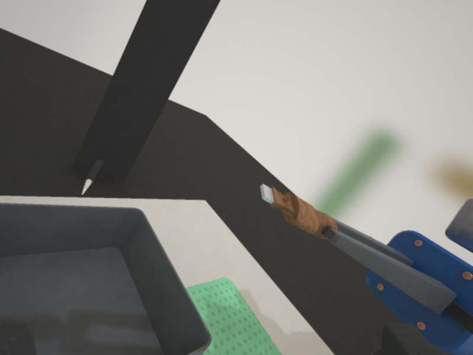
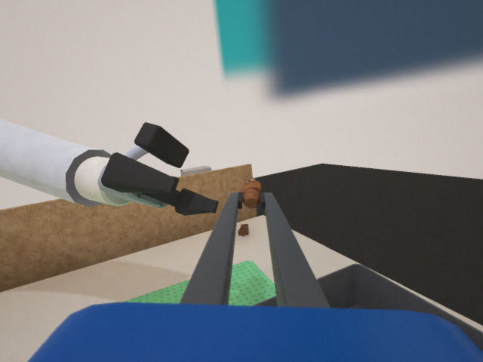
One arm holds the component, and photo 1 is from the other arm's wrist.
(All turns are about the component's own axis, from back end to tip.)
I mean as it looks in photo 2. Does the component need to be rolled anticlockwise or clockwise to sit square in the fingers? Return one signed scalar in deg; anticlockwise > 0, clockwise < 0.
-25
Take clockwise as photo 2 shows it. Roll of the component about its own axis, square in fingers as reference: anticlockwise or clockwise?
Anticlockwise
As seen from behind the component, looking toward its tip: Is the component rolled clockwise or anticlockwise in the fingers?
Anticlockwise
